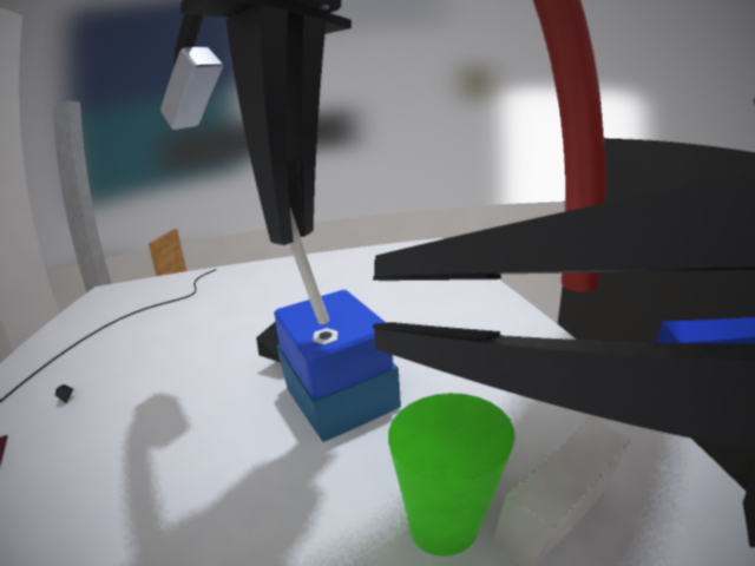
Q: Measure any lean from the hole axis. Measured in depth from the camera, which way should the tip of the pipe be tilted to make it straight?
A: Away from the camera

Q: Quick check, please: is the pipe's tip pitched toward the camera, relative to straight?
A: Yes

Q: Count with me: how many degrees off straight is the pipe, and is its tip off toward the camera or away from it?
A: 5 degrees, toward the camera.

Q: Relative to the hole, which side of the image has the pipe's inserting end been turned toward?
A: Right

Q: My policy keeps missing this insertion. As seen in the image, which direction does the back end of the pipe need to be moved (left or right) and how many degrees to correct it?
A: Right, 12 degrees

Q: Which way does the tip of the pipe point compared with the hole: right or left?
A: Right
